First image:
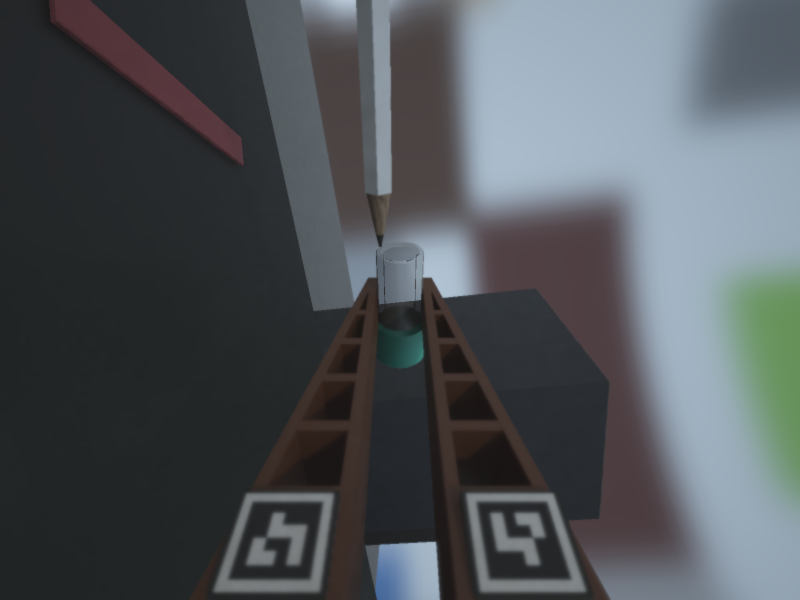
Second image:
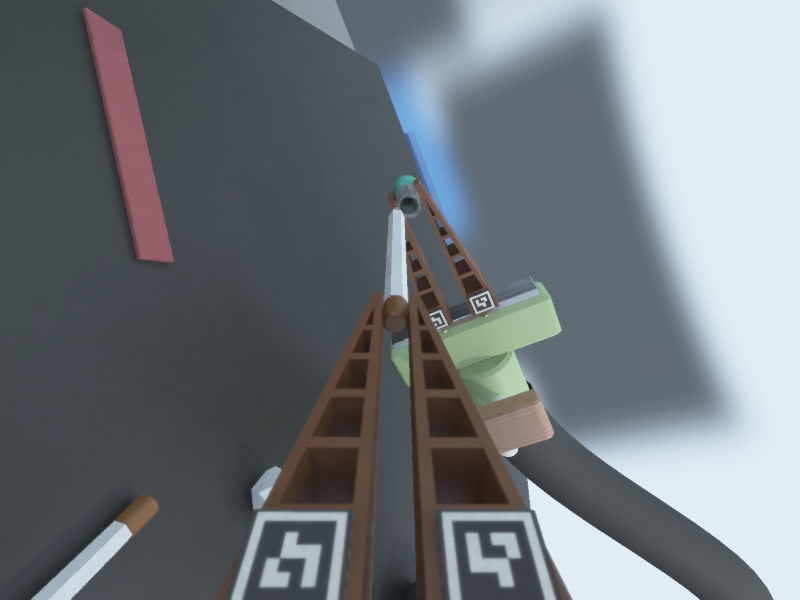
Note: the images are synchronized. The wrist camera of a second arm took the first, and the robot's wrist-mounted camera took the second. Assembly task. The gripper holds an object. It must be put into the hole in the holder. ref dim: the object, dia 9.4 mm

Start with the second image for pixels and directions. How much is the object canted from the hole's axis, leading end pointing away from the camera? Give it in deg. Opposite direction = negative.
0.0

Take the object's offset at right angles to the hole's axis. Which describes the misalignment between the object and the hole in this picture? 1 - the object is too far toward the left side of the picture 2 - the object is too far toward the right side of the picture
1

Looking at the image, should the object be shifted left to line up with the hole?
No
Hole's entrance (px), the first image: (399, 251)
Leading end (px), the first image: (380, 246)
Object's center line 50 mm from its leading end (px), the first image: (375, 81)
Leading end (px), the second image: (396, 206)
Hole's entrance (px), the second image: (408, 206)
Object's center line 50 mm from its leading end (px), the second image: (396, 234)
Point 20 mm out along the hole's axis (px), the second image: (408, 216)
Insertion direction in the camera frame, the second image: [0.00, -0.51, 0.86]
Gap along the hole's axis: 0.1 mm
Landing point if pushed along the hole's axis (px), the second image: (396, 206)
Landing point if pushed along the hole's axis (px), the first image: (380, 247)
